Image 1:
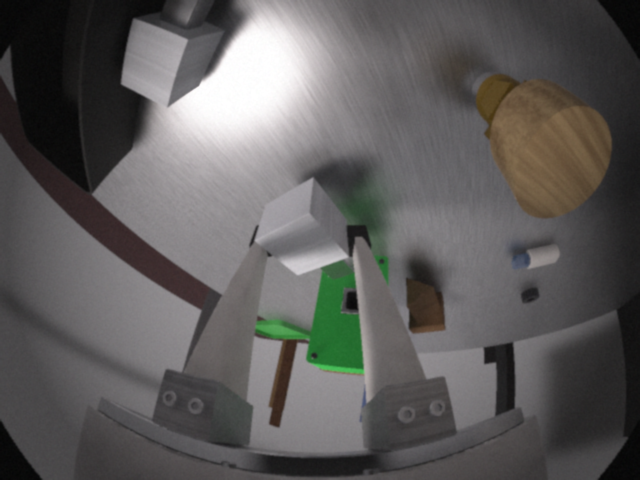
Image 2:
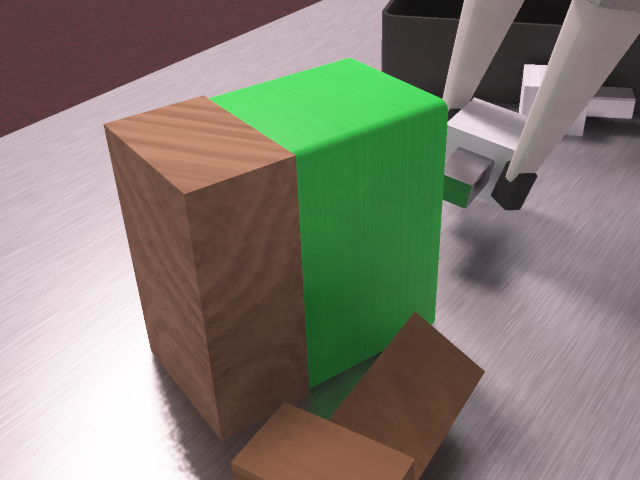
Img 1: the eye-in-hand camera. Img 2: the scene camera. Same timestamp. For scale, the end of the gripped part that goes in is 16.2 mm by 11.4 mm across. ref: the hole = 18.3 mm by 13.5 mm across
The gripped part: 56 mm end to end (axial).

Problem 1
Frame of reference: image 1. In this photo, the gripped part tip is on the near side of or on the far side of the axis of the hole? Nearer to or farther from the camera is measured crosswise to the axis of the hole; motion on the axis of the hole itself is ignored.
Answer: far side

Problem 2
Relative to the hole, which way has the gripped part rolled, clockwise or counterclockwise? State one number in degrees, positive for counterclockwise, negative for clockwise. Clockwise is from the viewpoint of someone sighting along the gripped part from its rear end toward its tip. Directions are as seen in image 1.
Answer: 9

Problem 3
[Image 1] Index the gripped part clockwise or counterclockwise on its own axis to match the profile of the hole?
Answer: clockwise

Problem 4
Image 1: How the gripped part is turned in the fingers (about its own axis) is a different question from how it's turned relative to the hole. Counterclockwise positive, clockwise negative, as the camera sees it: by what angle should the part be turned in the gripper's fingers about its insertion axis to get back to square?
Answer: 3°

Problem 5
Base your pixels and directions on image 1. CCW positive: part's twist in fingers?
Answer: -3°

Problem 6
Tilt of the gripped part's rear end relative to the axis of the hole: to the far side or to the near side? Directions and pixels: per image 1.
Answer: far side

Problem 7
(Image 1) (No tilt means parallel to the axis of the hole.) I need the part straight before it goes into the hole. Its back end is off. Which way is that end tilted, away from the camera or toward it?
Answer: Away from the camera.

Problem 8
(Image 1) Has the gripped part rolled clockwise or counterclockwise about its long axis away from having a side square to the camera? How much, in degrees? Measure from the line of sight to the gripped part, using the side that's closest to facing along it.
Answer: 34° clockwise

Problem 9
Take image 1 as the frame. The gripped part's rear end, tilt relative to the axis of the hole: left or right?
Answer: left
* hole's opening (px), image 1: [359, 300]
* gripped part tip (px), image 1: [343, 268]
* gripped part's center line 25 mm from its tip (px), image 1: [321, 245]
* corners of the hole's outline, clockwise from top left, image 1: [347, 291], [373, 292], [371, 310], [345, 308]
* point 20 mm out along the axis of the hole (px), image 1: [358, 289]
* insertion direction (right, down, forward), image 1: [0.17, 0.60, 0.78]
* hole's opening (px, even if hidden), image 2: [404, 209]
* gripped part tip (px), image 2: [450, 190]
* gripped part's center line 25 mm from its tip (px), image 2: [473, 164]
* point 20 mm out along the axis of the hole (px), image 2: [446, 191]
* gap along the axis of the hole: 31 mm
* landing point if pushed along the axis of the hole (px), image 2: [386, 216]
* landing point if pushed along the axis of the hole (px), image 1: [347, 290]

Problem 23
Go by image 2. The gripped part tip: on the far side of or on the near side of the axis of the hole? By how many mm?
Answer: 12 mm to the far side

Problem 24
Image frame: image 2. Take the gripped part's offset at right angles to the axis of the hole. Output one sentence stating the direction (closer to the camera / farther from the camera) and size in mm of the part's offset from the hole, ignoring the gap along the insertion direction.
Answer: The part is 12 mm farther from the camera.
